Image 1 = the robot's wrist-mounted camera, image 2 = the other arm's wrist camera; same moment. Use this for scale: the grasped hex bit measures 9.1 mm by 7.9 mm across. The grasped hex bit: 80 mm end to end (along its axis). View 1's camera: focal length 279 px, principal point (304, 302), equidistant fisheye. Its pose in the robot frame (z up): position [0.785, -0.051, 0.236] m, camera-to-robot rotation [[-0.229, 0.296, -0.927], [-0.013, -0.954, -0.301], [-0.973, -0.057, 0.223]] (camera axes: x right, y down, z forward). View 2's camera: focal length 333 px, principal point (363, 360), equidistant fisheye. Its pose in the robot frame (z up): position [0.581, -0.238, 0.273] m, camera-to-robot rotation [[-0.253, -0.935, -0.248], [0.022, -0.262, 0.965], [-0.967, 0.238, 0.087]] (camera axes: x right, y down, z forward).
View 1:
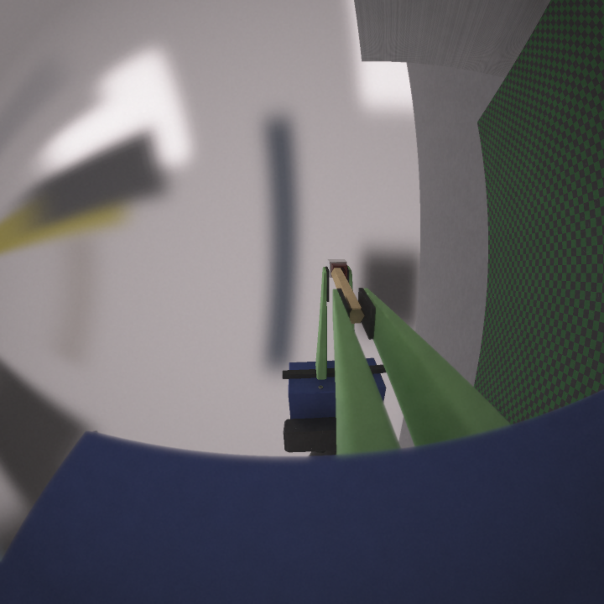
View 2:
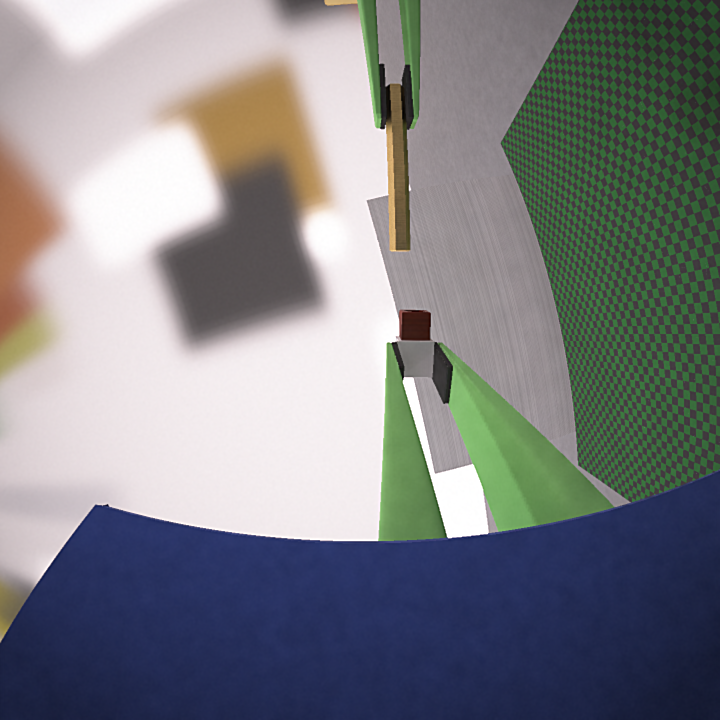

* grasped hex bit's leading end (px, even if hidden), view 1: (337, 273)
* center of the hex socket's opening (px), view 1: (340, 272)
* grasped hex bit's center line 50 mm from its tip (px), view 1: (347, 295)
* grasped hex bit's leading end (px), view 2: (400, 251)
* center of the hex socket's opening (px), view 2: (414, 310)
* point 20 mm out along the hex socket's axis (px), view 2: (415, 264)
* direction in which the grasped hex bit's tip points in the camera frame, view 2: [0.02, 0.95, 0.31]
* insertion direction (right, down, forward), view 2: [0.00, 0.97, 0.24]
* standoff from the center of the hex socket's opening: 26 mm
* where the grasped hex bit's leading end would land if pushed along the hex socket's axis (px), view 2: (399, 309)
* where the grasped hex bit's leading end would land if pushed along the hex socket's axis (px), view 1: (332, 267)
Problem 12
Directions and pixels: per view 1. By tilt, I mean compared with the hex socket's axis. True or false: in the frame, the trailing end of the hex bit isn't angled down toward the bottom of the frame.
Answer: False
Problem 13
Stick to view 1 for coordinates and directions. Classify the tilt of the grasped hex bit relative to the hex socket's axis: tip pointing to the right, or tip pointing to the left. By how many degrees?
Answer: right, 1 degree
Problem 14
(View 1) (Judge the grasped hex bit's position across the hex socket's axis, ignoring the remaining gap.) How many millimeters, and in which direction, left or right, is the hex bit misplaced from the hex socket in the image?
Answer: 6 mm, left
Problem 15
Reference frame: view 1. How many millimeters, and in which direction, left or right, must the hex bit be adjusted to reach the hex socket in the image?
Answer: 6 mm, right
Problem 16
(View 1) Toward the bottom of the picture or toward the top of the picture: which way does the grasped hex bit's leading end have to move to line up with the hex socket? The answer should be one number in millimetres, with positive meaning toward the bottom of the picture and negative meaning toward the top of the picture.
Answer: +4
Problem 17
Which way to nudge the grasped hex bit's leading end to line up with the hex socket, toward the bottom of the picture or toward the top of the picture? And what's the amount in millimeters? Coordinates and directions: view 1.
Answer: down, 4 mm
